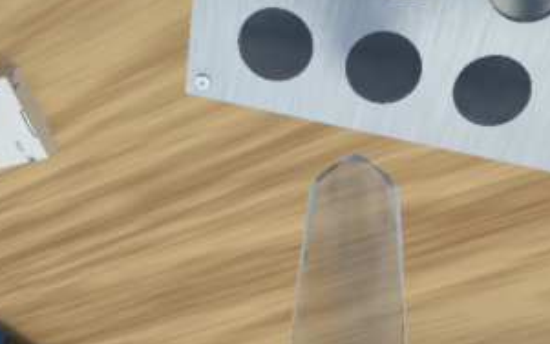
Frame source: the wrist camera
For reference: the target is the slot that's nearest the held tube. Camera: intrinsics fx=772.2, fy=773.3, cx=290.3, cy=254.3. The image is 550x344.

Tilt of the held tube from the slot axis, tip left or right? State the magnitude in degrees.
Left, 3.2 degrees
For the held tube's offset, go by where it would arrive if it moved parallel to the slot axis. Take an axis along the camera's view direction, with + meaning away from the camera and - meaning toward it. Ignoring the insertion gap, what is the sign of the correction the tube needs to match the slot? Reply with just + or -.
-
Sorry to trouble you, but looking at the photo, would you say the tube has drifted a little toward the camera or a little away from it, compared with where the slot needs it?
away
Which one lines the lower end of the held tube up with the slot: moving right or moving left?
Right
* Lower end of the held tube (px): (355, 161)
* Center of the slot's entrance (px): (383, 68)
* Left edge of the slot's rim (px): (345, 64)
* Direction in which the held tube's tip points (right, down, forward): [0.09, -0.59, 0.81]
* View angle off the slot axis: 23.0 degrees
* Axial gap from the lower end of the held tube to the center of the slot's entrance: 54.5 mm
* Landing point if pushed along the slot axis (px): (369, 71)
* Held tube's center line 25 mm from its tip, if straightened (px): (346, 219)
